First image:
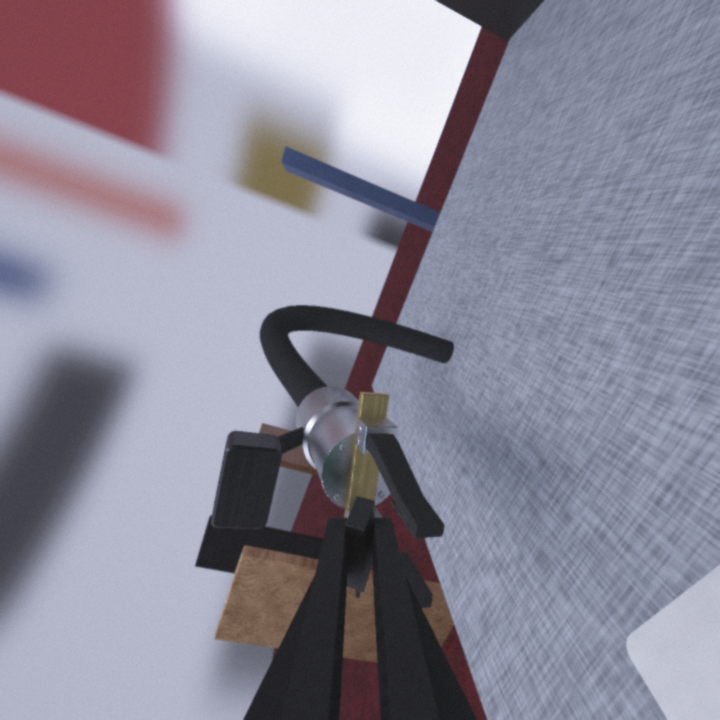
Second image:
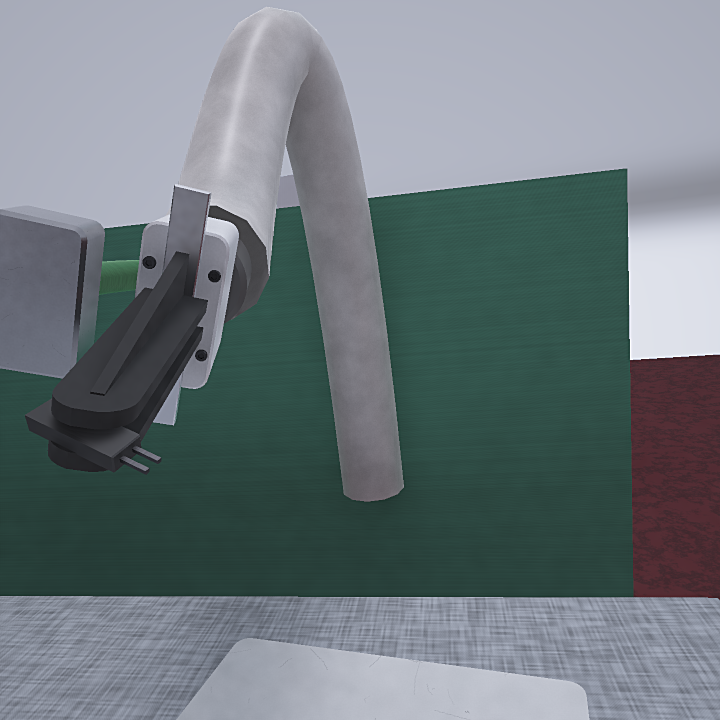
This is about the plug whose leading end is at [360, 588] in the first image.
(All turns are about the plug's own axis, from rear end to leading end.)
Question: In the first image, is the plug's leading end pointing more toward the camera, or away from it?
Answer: away
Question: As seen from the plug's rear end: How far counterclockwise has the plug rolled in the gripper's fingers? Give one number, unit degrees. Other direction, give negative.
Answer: -18
